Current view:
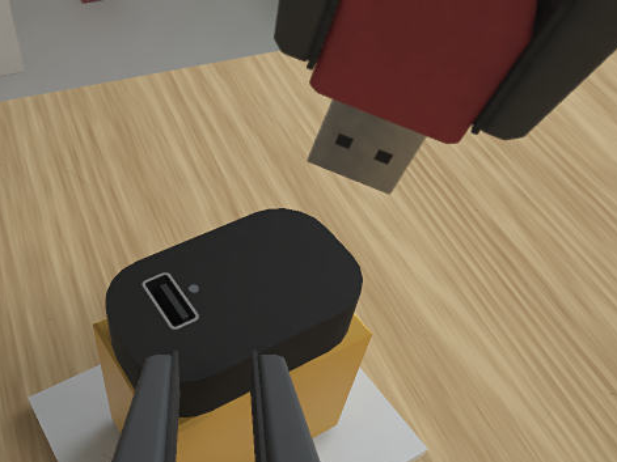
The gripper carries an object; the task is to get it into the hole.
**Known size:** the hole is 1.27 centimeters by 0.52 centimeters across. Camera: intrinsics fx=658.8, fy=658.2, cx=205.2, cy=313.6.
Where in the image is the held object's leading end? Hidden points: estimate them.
(351, 168)

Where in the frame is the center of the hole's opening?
(170, 300)

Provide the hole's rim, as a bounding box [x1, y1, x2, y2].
[143, 273, 197, 328]

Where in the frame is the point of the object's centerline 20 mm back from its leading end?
(417, 42)

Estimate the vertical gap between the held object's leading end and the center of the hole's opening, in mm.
44.7 mm

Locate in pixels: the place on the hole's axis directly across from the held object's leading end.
(162, 111)

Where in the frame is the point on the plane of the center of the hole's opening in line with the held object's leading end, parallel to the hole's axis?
(304, 350)

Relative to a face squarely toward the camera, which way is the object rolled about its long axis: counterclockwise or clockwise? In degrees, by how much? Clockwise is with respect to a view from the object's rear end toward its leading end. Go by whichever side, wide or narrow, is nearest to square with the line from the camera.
Counterclockwise, 5.9°

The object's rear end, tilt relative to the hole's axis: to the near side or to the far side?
Near side

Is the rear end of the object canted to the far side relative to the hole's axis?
No

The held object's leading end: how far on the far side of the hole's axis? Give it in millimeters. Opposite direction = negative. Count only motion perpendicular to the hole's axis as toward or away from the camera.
-8.9

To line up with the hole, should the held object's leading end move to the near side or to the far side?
Far side

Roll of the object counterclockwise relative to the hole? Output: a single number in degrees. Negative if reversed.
39.9

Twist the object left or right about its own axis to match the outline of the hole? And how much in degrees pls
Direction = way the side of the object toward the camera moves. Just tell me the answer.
Left, 39.9°
